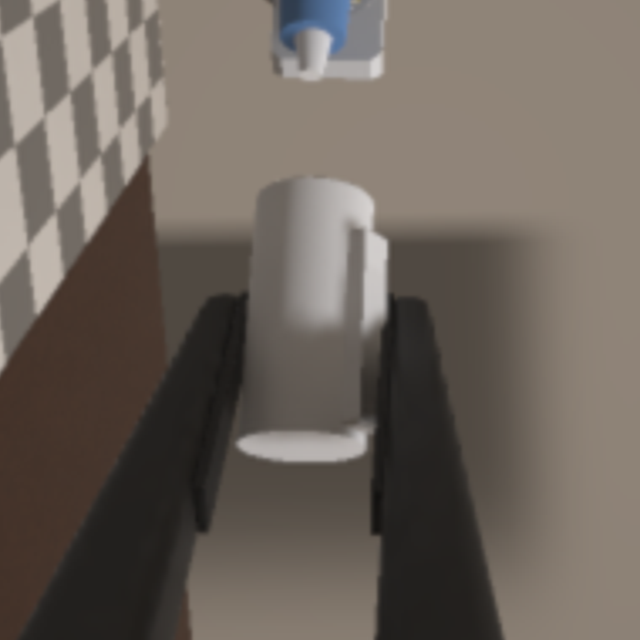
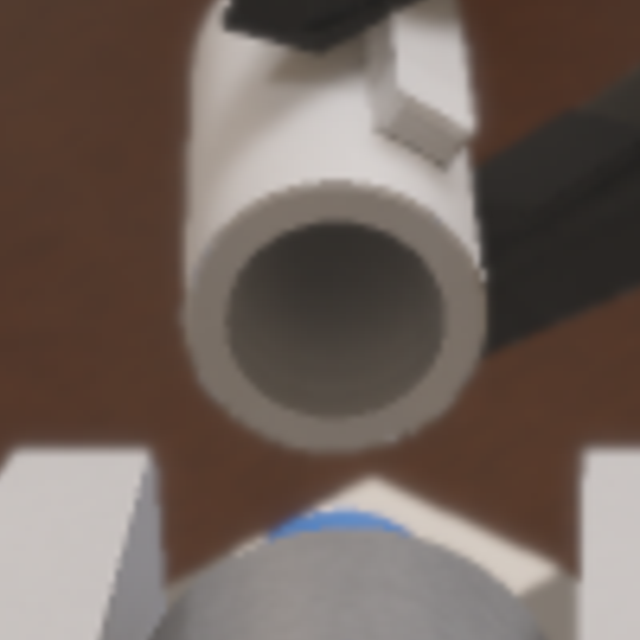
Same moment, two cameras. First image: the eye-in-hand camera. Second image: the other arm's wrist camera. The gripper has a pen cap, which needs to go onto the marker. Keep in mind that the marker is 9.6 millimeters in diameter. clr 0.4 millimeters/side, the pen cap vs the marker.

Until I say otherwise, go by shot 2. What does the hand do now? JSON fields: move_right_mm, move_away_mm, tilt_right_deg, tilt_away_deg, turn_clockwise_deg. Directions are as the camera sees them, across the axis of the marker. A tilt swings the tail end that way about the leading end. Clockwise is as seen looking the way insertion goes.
{"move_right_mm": -0.3, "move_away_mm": 1.4, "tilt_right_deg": 0, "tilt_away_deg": 0, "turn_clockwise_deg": 0}
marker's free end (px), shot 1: (310, 75)
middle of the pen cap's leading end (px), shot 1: (315, 201)
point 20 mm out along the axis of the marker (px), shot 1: (302, 216)
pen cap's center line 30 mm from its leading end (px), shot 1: (301, 441)
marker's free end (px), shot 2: (339, 534)
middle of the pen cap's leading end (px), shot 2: (335, 321)
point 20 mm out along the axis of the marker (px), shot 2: (330, 330)
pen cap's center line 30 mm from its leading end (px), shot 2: (324, 80)
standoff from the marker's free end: 18 mm
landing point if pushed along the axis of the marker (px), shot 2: (344, 505)
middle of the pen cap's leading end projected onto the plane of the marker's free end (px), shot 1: (321, 74)
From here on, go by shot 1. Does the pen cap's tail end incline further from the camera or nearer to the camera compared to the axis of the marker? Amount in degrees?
0°
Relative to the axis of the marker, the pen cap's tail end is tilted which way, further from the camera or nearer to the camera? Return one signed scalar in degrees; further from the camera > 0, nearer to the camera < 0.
0
